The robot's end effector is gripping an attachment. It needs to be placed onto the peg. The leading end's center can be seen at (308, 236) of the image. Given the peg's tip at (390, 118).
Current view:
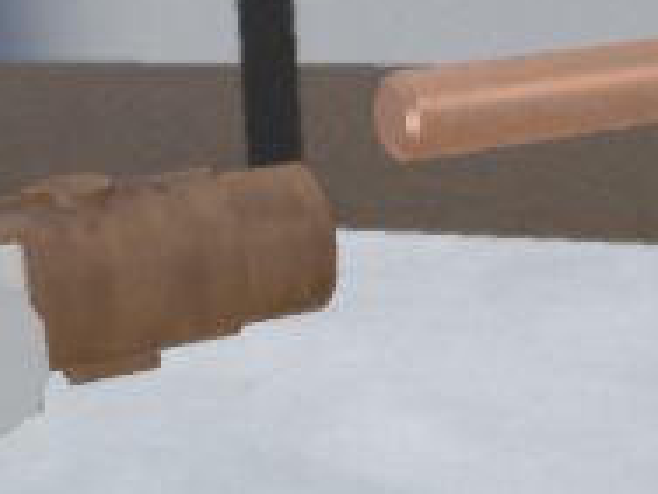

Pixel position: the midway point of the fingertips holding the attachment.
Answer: (11, 299)
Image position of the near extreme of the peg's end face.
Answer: (405, 114)
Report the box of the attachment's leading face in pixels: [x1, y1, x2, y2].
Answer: [279, 162, 339, 309]
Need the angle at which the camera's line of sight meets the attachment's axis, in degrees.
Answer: 68°
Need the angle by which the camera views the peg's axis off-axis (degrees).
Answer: 64°
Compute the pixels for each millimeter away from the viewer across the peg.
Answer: 4.3
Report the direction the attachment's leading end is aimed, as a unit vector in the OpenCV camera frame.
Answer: [0.91, -0.18, 0.37]
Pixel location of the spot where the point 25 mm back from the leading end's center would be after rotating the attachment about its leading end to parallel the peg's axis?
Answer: (66, 279)
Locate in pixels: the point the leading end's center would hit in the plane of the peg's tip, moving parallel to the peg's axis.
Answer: (391, 222)
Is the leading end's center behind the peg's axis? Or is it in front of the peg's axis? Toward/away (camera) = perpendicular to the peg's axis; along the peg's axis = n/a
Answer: behind
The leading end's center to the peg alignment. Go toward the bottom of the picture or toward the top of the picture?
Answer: up
